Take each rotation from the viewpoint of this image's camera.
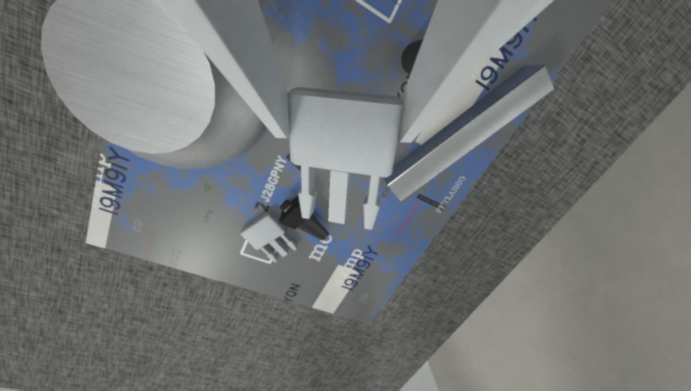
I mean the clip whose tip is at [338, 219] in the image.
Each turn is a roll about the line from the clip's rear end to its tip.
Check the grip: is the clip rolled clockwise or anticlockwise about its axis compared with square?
Clockwise
